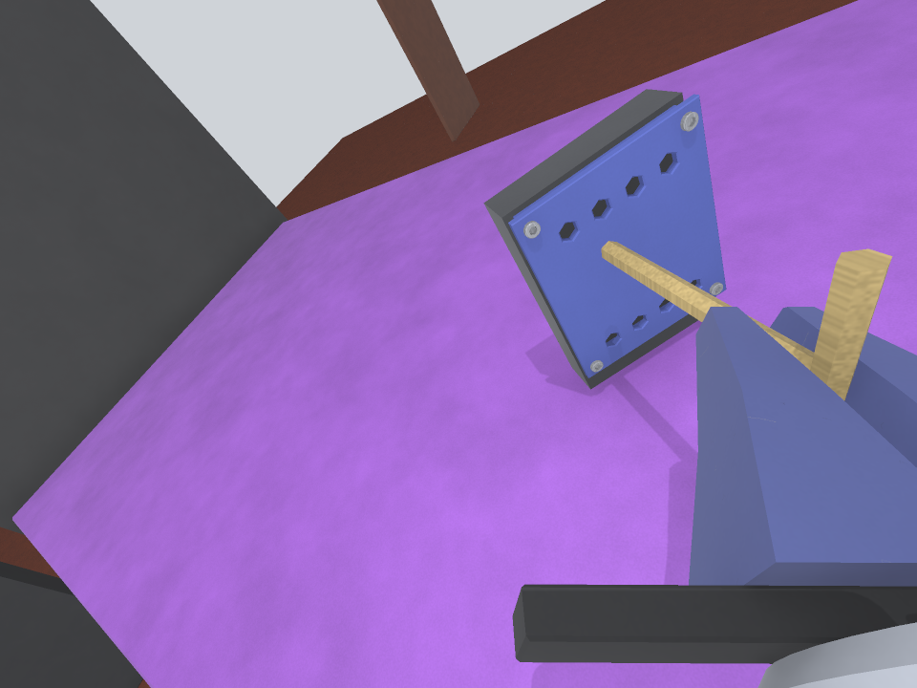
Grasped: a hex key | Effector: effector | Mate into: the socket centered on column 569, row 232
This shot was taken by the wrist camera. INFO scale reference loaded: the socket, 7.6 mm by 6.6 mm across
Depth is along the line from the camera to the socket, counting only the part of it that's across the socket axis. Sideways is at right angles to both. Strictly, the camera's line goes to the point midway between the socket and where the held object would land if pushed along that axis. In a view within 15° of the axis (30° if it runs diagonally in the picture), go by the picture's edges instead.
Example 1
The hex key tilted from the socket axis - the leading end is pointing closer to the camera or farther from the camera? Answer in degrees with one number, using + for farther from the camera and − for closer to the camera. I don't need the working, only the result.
2
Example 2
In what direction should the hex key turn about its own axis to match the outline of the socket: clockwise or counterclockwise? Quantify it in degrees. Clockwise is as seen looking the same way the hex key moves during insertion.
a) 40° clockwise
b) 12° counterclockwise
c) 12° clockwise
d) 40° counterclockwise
b
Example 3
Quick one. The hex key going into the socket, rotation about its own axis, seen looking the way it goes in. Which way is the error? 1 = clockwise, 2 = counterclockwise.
1
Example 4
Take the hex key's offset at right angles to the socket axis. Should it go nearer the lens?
Yes
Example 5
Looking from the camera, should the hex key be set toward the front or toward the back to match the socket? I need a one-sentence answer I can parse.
It should be set toward the front.
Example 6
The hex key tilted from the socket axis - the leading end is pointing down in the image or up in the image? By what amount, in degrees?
Down, 1°
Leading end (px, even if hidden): (608, 249)
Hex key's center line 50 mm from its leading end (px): (720, 316)
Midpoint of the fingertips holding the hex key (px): (751, 318)
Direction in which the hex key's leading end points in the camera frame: [-0.26, -0.52, 0.82]
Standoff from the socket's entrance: 11.6 mm
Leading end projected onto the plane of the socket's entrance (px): (590, 237)
